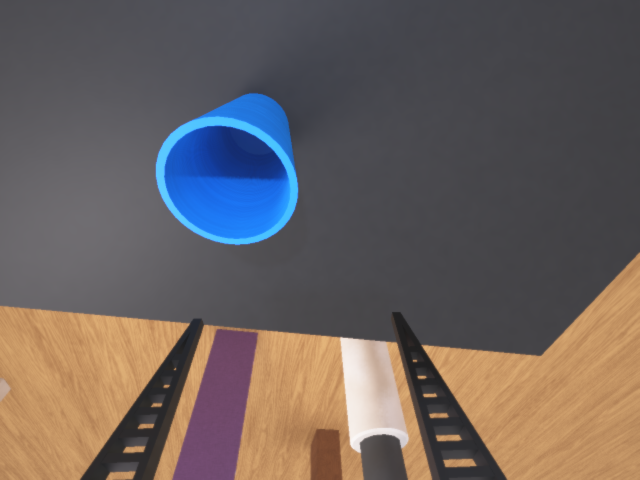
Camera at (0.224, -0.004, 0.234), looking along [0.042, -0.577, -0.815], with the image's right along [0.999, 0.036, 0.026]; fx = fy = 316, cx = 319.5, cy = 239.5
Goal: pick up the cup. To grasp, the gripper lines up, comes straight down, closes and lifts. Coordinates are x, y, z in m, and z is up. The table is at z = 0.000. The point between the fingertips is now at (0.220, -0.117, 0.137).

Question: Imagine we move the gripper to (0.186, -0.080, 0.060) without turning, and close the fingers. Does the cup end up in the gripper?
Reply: Yes.

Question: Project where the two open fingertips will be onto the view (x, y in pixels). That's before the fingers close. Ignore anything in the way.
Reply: (168, 174) and (316, 170)

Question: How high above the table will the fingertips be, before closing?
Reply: 0.060 m

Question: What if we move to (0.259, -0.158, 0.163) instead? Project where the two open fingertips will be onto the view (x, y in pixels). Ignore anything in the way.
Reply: (288, 425) and (471, 419)

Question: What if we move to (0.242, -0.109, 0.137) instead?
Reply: (249, 309) and (443, 303)

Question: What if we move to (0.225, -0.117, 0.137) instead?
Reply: (214, 322) and (402, 316)

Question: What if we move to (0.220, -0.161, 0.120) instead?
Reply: (224, 349) and (372, 344)

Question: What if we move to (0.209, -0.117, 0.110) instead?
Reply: (195, 281) and (359, 276)

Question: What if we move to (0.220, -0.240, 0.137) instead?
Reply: (235, 442) and (361, 437)

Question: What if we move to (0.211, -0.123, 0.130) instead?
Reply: (189, 320) and (367, 314)

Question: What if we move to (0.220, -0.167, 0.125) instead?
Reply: (223, 363) and (372, 358)
